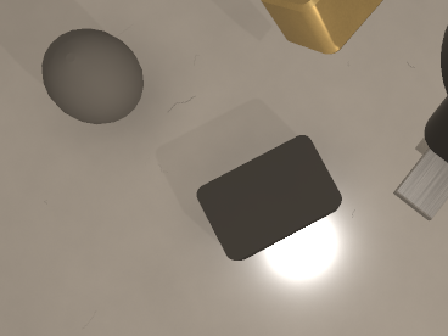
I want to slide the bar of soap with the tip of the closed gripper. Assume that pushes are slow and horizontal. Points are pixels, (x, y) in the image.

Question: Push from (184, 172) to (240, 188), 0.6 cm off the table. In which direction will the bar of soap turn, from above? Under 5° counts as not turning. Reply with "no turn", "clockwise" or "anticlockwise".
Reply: anticlockwise
